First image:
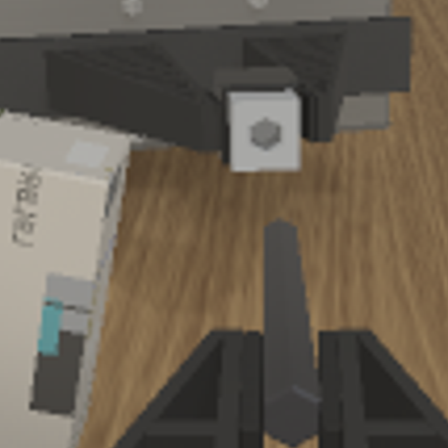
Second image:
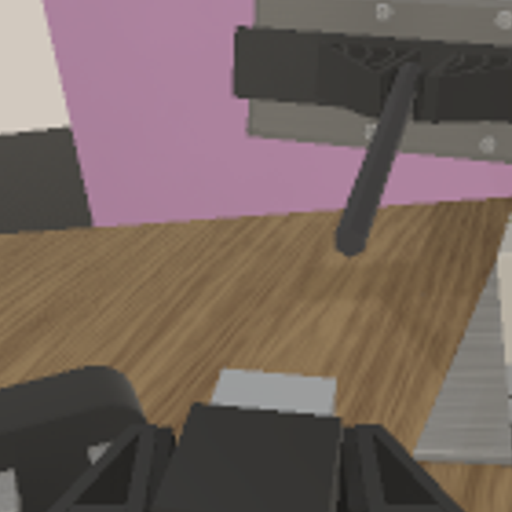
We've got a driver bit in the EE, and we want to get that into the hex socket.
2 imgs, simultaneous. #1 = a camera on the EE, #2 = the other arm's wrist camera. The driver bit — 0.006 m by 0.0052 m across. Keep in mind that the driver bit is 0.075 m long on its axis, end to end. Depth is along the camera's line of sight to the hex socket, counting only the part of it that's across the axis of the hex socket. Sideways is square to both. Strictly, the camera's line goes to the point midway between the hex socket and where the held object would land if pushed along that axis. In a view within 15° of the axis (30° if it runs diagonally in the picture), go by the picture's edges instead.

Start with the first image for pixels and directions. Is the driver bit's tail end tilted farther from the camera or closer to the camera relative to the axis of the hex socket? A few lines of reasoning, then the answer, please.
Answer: If it were straight, the driver bit would be seen about 21° from end-on
It's seen about 12° from end-on
Its tail end leans 21 - 12 = 9° closer to the camera, so its tip points farther from the camera
Answer: Closer
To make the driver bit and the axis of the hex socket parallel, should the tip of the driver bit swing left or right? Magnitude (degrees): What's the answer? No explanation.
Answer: Left, 3°
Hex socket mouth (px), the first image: [265, 135]
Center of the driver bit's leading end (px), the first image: [279, 236]
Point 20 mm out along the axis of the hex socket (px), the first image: [278, 162]
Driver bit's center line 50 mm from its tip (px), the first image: [286, 333]
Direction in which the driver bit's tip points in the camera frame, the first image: [-0.01, -0.13, 0.99]
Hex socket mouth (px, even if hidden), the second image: [278, 423]
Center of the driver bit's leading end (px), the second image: [348, 244]
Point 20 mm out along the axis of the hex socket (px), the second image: [299, 339]
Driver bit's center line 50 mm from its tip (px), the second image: [394, 118]
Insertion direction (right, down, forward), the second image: [-0.17, 0.48, -0.86]
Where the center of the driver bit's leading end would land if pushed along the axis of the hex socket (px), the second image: [311, 438]
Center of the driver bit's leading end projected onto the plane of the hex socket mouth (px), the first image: [245, 144]
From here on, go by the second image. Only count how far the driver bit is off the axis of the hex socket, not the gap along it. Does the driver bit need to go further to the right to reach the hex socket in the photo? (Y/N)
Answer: N
